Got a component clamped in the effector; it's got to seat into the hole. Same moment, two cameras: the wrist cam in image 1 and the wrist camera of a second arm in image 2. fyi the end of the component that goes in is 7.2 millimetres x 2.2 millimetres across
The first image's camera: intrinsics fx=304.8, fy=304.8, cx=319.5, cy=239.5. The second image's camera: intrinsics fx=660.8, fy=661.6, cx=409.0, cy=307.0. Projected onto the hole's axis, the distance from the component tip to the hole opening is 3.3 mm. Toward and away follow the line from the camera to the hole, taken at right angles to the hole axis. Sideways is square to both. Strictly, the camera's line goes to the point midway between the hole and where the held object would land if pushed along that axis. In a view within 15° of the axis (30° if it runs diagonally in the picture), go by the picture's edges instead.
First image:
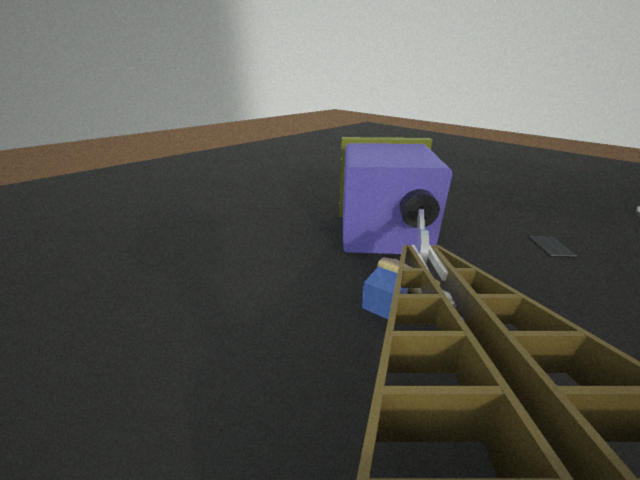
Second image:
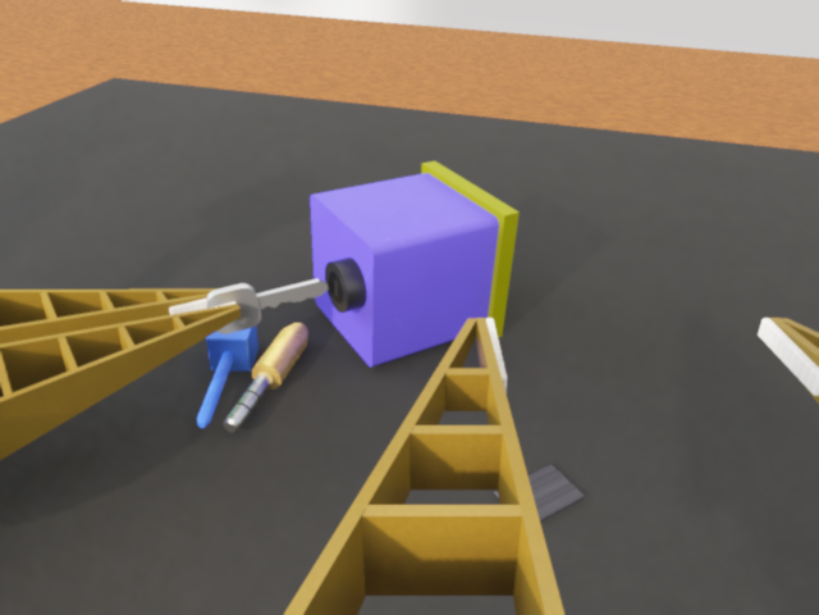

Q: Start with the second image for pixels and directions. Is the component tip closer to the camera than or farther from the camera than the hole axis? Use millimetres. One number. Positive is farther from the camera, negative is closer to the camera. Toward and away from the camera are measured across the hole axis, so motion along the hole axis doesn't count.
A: 0.1
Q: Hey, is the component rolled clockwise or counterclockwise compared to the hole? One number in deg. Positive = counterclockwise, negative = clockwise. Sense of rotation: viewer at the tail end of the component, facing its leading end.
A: 0.0
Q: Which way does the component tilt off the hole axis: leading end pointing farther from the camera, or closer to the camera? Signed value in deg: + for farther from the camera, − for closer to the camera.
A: -12.8
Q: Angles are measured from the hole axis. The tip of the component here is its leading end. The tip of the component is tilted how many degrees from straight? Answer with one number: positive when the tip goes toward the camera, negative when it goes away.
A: +12.8°
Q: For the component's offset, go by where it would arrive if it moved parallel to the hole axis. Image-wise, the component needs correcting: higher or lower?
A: Lower
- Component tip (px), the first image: (420, 212)
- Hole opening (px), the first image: (420, 211)
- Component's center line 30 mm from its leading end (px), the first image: (421, 244)
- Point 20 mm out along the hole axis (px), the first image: (429, 228)
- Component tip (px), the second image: (327, 285)
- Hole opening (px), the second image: (335, 287)
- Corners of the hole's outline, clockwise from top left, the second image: (334, 278), (337, 281), (337, 296), (334, 294)
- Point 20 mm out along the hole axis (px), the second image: (288, 299)
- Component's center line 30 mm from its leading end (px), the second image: (251, 304)
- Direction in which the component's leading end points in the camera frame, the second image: [0.94, -0.25, 0.24]
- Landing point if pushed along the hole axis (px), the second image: (334, 283)
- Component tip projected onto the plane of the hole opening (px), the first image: (419, 209)
